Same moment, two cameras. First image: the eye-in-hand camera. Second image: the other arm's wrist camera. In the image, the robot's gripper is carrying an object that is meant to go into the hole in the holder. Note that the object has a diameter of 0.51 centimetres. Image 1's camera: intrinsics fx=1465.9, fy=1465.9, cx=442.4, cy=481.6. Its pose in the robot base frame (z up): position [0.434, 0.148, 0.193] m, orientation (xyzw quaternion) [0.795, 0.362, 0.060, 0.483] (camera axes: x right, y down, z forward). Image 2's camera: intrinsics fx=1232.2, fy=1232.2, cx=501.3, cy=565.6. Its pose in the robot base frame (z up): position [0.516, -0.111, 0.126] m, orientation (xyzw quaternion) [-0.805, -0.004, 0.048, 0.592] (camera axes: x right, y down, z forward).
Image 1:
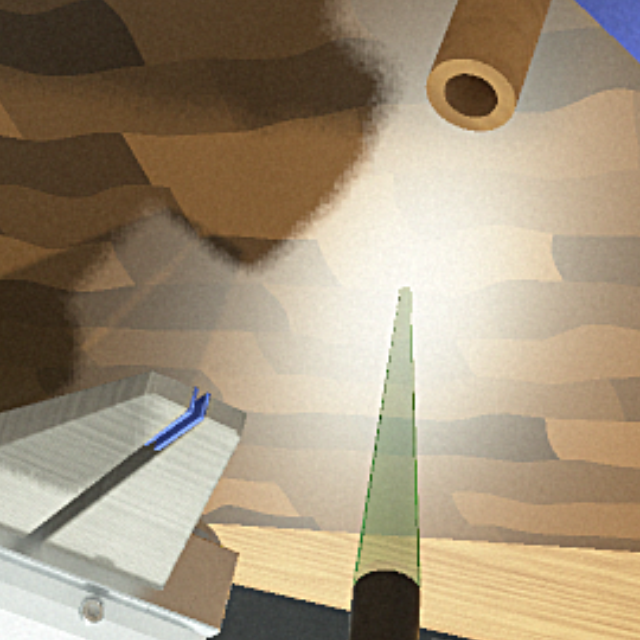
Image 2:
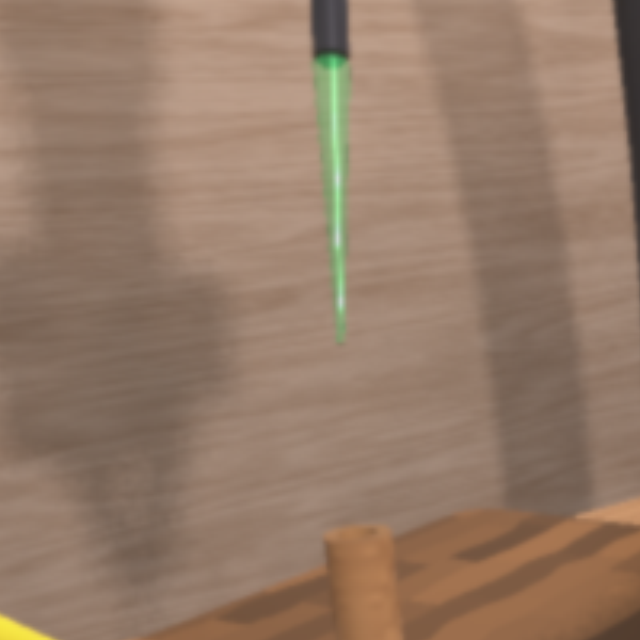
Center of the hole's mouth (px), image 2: (357, 533)
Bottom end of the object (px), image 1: (405, 290)

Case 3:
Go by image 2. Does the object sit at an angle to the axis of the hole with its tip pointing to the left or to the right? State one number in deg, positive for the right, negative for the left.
-4.4

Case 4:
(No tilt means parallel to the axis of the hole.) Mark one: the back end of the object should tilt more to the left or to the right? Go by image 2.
left
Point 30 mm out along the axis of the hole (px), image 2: (332, 313)

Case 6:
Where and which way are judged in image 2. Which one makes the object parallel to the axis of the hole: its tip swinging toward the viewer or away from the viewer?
Away

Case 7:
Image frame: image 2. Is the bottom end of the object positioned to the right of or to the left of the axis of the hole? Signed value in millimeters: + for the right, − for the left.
1
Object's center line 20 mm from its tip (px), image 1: (396, 429)
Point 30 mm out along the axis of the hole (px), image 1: (390, 316)
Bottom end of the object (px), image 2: (340, 343)
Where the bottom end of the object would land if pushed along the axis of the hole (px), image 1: (473, 101)
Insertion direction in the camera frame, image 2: [0.07, 0.95, 0.30]
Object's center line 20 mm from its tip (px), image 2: (335, 194)

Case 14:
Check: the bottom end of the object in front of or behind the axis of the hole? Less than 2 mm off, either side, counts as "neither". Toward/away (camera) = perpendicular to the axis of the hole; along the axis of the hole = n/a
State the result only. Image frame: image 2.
neither
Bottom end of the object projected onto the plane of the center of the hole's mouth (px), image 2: (361, 533)
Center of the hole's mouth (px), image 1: (470, 95)
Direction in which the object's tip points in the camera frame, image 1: [0.02, -0.67, 0.74]
